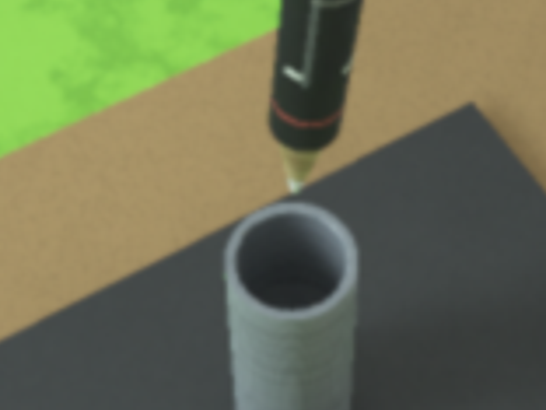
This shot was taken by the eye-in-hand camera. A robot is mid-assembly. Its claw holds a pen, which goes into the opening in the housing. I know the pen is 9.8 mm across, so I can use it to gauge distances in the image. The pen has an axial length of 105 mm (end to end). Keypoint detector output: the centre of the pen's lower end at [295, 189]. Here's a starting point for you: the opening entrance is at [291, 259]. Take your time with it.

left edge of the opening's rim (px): [235, 260]
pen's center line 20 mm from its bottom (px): [305, 116]
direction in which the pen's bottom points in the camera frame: [-0.07, 0.57, 0.82]
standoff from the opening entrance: 20 mm
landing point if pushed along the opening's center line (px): [295, 259]
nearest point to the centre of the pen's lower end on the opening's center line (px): [290, 189]
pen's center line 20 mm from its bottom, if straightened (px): [294, 107]

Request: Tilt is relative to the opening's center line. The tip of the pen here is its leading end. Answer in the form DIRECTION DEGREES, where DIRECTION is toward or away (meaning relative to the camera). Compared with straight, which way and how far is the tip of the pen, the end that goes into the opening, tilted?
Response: away 3.9

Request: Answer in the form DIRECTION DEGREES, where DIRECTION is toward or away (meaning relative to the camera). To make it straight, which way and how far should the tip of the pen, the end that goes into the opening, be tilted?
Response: toward 3.9

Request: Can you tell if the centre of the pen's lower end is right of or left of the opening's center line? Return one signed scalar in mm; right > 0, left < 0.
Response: +1

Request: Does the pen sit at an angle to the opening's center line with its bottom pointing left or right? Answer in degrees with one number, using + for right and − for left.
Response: -4.1

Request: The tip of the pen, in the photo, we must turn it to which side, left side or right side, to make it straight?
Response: right
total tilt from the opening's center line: 5.6 degrees
